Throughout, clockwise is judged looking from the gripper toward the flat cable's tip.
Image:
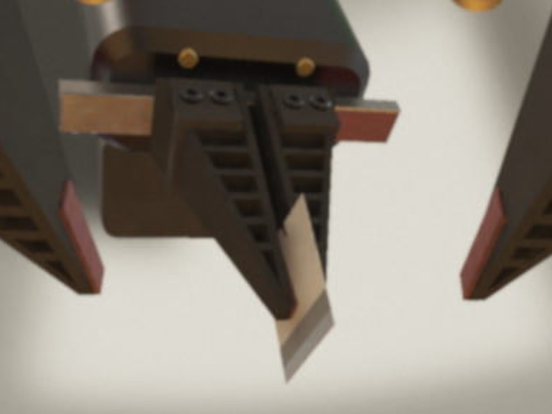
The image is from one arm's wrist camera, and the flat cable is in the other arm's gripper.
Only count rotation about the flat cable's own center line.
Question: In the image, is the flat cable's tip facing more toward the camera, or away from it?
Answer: Toward
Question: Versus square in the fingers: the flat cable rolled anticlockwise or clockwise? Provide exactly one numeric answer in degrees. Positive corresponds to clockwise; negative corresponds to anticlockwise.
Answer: -12
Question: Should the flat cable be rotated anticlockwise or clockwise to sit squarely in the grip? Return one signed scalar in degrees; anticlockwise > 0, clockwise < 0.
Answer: -12
